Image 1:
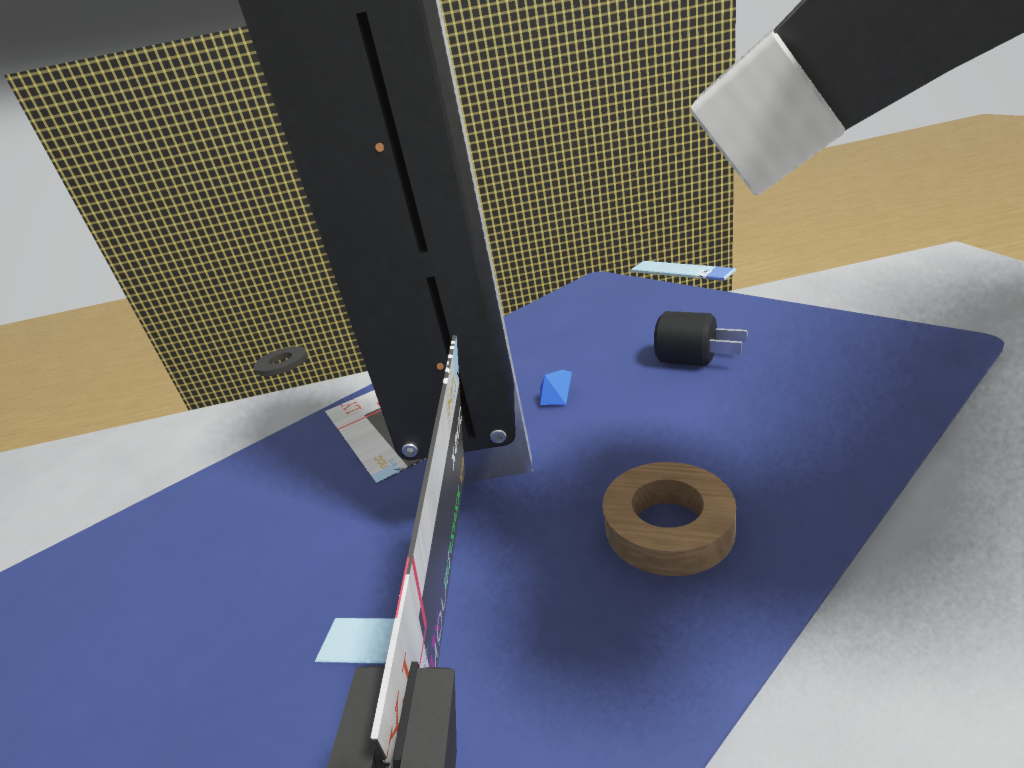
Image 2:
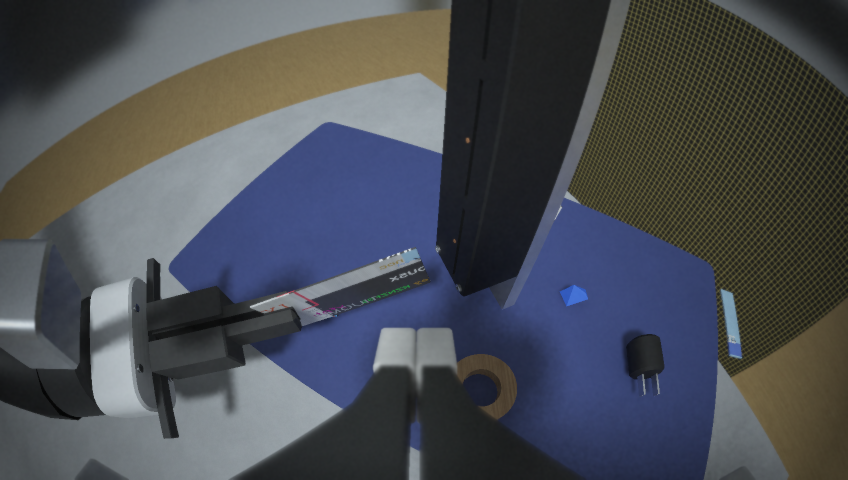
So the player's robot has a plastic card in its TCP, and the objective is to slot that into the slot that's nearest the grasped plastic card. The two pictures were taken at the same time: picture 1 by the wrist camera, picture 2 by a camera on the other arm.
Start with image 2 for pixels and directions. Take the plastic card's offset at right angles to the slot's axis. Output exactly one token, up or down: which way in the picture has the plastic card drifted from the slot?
down
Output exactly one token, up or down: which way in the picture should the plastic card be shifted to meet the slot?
up
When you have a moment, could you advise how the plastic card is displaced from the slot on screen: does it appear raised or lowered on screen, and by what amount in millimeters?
Lowered, 4.6 mm
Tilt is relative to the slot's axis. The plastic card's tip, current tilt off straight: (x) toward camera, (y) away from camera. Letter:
x
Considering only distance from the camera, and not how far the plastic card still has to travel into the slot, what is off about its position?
It is too far from the camera
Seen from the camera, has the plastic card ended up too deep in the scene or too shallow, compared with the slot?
Too deep
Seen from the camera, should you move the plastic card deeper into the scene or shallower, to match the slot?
Shallower
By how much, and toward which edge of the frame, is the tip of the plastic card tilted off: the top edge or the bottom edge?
2° toward the top edge
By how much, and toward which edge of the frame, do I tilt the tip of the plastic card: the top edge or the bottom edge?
2° toward the bottom edge
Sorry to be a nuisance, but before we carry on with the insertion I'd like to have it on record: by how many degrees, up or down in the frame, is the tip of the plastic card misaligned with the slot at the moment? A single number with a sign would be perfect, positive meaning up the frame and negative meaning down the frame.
+2°
